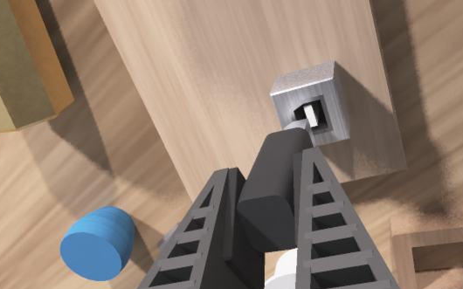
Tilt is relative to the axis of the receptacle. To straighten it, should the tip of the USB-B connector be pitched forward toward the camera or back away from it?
The tip should be pitched back away from the camera.

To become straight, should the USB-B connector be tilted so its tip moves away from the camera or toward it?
It should be tilted so its tip moves away from the camera.

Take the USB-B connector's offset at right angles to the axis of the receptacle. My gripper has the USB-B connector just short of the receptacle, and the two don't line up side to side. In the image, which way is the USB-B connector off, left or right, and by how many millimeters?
Left, 2.1 mm

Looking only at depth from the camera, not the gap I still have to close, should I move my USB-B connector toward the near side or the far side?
Toward the near side.

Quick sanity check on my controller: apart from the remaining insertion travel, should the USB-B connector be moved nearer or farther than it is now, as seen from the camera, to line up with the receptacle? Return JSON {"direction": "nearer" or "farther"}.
{"direction": "nearer"}

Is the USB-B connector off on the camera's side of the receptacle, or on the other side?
the other side

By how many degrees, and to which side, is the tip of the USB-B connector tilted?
3° to the right

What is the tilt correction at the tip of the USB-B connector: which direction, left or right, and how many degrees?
Left, 3°

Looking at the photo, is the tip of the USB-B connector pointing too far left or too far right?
It's pointing too far right.
